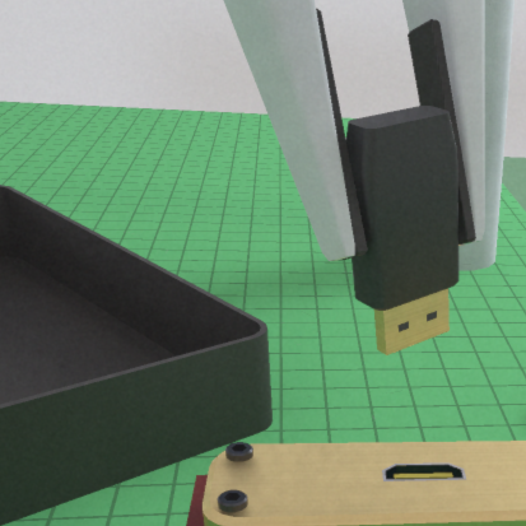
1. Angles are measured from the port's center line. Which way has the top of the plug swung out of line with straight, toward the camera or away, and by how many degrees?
Toward the camera, 3.6°
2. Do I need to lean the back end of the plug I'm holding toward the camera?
No.
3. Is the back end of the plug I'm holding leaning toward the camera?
Yes.
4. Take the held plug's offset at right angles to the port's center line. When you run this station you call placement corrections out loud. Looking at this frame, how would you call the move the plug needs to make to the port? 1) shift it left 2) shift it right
2
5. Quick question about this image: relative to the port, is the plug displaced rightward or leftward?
It's displaced leftward.
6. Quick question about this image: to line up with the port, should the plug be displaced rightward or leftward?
It should be displaced rightward.
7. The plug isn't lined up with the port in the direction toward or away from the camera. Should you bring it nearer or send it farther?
Nearer
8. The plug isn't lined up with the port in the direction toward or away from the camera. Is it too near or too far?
Too far
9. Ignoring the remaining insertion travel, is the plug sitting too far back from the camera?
Yes.
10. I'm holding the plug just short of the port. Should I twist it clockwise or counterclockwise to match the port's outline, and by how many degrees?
Clockwise, 33.1 degrees.
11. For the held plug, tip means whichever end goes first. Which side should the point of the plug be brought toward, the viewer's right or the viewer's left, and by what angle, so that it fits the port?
The viewer's left, 4.5°
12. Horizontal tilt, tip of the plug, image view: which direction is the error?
Right
